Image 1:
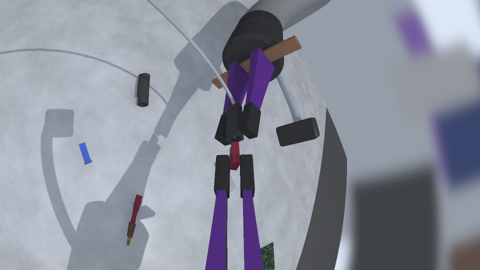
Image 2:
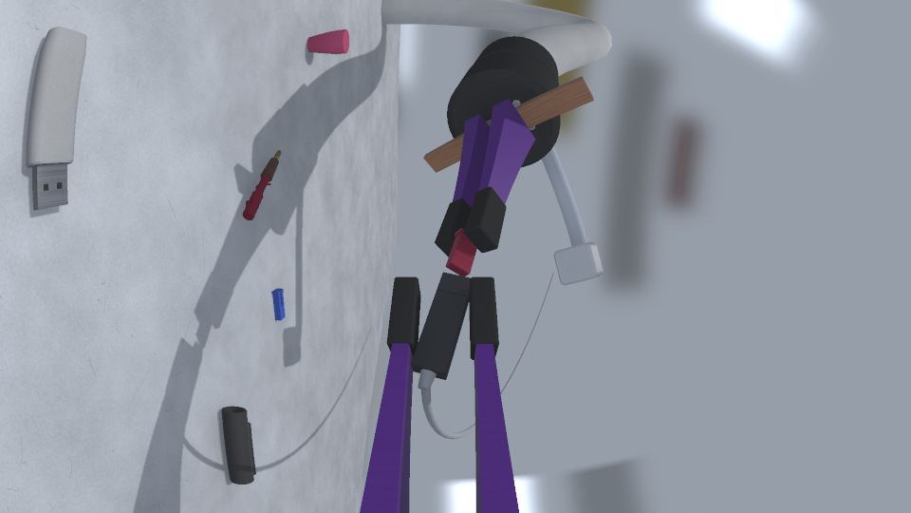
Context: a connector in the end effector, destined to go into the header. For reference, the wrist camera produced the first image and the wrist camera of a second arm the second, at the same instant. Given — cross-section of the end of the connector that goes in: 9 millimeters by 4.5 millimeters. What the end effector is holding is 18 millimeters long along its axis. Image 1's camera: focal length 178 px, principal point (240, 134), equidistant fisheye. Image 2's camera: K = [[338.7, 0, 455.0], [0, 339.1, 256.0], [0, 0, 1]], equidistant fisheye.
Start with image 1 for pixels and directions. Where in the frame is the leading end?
(234, 145)

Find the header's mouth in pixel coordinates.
(234, 139)

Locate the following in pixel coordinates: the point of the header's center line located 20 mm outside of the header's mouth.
(235, 162)

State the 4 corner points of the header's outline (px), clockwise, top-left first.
(227, 140), (237, 135), (241, 138), (232, 144)

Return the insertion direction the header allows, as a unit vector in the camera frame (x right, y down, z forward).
[-0.03, -0.74, 0.67]

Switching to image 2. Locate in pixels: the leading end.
(457, 270)

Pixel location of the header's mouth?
(457, 280)

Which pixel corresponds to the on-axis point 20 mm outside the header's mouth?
(469, 243)

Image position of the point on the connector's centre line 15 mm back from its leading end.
(466, 242)

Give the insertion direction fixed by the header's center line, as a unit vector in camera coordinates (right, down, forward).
[-0.25, 0.75, -0.61]

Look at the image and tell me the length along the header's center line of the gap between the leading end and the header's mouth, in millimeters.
4.1 mm

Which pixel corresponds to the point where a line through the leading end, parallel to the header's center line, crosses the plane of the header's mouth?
(454, 278)

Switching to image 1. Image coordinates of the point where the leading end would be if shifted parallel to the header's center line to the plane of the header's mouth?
(234, 141)

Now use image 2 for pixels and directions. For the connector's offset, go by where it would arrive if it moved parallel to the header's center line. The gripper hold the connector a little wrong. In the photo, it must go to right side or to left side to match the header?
Right side

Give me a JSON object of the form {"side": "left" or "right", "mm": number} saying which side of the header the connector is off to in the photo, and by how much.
{"side": "left", "mm": 1.3}

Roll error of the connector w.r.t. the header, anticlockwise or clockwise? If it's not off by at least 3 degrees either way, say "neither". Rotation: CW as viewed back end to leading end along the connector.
anticlockwise

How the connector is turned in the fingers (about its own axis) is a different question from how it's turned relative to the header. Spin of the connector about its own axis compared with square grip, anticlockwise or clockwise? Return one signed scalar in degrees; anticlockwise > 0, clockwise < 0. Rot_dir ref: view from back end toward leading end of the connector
-18

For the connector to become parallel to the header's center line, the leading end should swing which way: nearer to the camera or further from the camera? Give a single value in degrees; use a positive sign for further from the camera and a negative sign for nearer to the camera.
-2

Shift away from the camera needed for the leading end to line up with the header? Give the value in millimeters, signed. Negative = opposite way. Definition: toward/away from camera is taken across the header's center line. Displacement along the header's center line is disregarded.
0.6

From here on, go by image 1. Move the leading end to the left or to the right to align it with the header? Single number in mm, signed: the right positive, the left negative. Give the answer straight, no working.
0.4
